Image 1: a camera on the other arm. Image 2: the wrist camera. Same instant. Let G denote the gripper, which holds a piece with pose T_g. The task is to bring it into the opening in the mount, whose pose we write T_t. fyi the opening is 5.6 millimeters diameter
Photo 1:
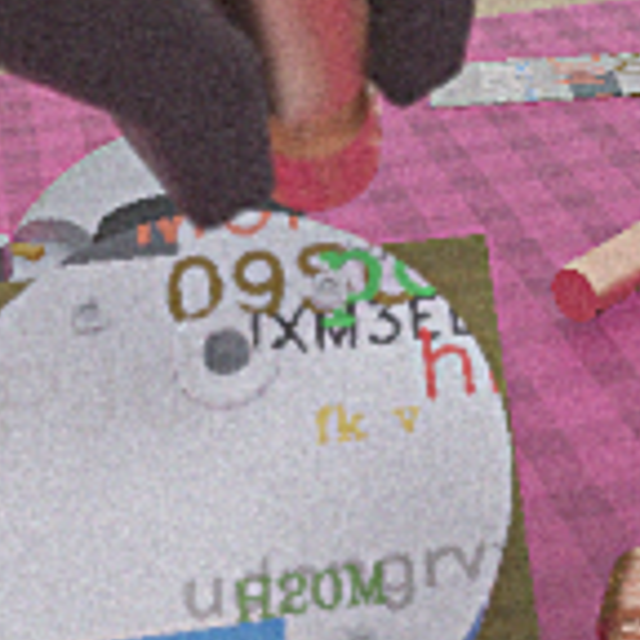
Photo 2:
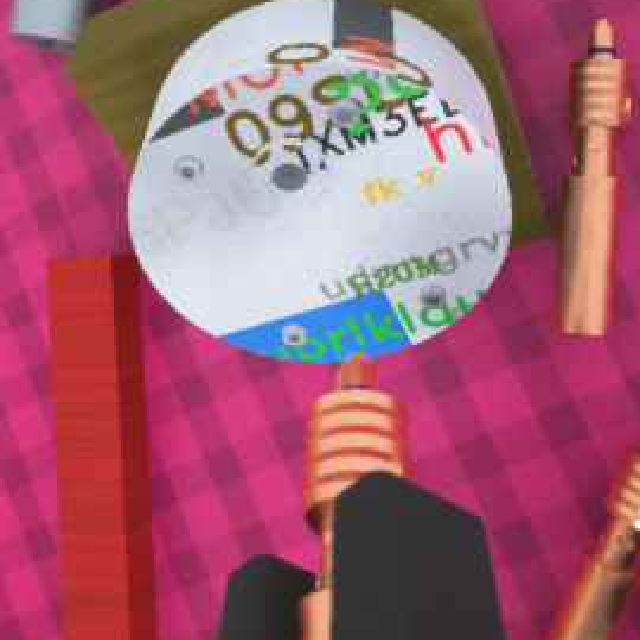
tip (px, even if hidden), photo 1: [322, 181]
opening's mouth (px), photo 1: [226, 351]
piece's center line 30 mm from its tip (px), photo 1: [298, 52]
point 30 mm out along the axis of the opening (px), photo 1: [204, 250]
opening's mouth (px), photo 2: [289, 178]
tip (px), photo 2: [358, 360]
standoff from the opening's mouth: 42 mm
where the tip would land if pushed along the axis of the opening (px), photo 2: [357, 152]
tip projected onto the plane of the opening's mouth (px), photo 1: [330, 334]
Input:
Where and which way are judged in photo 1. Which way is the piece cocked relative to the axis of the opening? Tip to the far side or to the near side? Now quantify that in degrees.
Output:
far side, 4°
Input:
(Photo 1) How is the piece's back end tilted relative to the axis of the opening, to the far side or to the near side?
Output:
near side
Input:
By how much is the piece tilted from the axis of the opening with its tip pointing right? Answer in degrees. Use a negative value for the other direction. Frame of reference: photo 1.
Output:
3
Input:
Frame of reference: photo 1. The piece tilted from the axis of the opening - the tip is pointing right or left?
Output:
right
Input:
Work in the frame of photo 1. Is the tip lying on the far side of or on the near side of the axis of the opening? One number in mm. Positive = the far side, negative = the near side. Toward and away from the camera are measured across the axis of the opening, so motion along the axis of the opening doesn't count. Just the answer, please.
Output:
0
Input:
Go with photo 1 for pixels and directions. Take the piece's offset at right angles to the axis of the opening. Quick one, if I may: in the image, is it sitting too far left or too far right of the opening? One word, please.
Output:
right
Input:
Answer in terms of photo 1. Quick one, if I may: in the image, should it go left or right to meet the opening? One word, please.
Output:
left
